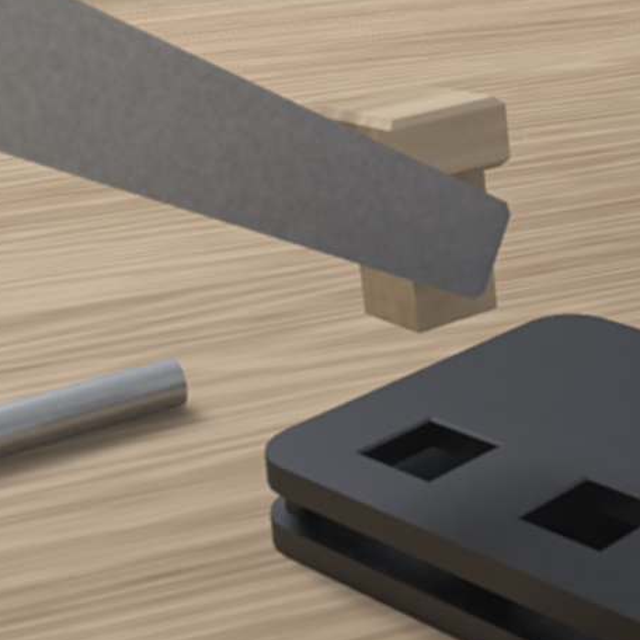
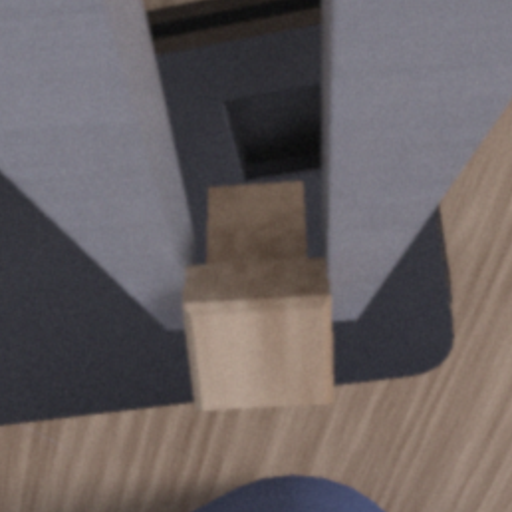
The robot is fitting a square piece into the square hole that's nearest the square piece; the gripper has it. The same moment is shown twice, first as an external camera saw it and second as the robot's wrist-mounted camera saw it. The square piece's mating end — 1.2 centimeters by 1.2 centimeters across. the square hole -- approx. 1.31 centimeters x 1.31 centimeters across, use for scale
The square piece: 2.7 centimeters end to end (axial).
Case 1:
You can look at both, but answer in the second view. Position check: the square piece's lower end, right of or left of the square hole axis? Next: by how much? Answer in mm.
Left, 1.7 mm
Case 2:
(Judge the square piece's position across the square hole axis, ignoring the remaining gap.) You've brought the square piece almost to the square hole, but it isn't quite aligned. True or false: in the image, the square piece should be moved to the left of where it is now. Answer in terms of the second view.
False
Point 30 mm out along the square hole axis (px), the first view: [417, 229]
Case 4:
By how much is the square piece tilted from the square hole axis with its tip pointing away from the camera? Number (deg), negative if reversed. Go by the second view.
1.1
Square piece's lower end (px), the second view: [258, 222]
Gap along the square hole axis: 19.5 mm
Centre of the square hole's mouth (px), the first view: [429, 447]
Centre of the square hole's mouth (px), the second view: [279, 136]
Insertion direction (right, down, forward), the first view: [0.02, 0.95, 0.30]
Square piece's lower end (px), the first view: [431, 311]
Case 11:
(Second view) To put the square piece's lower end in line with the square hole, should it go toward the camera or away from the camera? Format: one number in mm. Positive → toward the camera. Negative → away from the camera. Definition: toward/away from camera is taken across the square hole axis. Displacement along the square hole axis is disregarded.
0.4
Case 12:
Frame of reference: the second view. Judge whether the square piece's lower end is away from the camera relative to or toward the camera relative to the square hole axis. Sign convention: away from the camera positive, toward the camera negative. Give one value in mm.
0.4
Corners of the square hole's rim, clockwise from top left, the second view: [223, 104], [317, 87], [334, 167], [244, 182]
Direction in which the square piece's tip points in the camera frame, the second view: [0.03, -0.73, 0.69]
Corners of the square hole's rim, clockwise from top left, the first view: [358, 452], [430, 417], [501, 443], [429, 480]
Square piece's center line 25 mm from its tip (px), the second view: [260, 348]
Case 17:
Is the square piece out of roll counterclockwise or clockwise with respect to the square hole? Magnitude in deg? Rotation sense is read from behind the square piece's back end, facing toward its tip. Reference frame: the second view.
Clockwise, 9.2°
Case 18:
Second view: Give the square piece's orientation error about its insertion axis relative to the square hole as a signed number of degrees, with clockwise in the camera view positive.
9.2°
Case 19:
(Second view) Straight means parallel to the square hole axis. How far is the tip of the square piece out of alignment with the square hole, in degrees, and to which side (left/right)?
4.1 degrees, left
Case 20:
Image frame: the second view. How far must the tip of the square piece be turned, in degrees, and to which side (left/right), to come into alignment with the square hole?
4.1 degrees, right
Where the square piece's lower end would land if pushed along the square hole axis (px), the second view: [267, 137]
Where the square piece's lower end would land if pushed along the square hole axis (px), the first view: [438, 452]
